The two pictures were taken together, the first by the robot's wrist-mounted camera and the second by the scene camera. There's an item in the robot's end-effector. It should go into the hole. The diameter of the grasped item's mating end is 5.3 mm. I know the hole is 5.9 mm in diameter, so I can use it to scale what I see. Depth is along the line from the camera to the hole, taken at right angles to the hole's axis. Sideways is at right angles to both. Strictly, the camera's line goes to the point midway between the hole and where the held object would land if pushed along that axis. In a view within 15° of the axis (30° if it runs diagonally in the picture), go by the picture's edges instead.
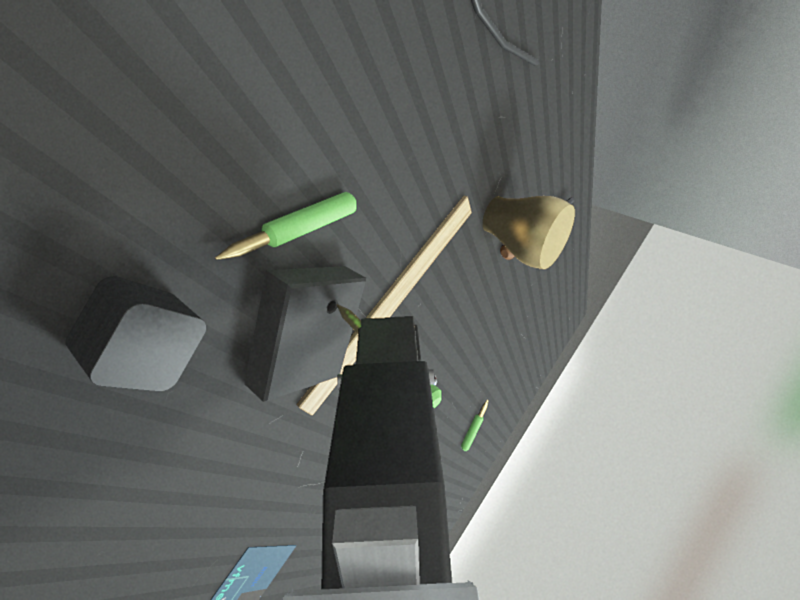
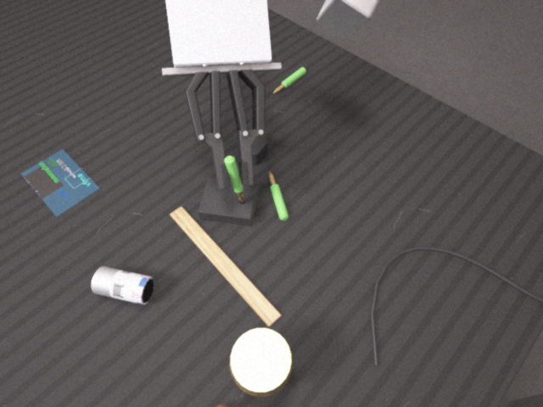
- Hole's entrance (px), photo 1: (332, 306)
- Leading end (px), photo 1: (337, 304)
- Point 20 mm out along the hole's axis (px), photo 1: (362, 326)
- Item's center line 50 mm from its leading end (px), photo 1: (406, 373)
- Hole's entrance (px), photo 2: (242, 201)
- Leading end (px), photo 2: (243, 203)
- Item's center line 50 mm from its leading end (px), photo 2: (232, 171)
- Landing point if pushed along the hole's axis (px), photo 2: (243, 203)
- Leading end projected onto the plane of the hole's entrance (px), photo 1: (336, 304)
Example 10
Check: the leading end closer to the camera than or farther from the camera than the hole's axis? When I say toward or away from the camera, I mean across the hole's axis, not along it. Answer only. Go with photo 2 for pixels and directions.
Closer
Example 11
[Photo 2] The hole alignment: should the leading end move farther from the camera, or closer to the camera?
Farther
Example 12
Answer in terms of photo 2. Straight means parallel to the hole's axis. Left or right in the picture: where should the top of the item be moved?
Right
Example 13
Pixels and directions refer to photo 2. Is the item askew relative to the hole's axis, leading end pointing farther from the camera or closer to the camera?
Closer
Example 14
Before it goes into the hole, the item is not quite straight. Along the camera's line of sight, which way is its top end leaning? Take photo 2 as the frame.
Away from the camera
